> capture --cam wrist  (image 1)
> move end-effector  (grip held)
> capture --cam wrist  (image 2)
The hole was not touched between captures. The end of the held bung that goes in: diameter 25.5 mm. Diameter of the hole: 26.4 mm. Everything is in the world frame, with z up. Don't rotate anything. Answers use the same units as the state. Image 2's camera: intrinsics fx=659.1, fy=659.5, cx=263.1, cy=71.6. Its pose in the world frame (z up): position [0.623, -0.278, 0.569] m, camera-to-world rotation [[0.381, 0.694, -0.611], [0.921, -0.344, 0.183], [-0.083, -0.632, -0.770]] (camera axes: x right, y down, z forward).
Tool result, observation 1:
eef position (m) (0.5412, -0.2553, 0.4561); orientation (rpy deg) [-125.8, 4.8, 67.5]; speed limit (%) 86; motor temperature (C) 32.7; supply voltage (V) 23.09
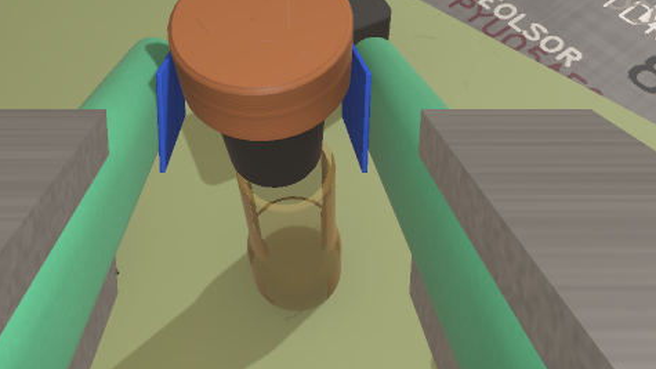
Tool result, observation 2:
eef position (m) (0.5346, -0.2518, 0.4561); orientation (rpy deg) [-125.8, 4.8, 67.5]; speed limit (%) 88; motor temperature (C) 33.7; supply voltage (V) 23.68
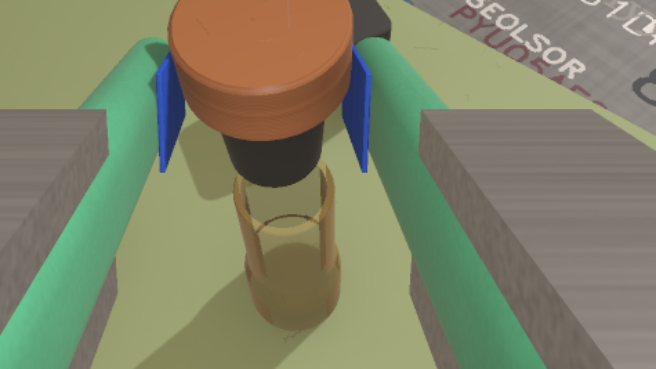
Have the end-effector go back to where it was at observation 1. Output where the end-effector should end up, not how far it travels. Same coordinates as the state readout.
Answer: (0.5412, -0.2553, 0.4561)
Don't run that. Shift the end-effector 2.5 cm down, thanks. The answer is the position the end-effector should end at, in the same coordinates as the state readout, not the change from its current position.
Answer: (0.5346, -0.2518, 0.4311)
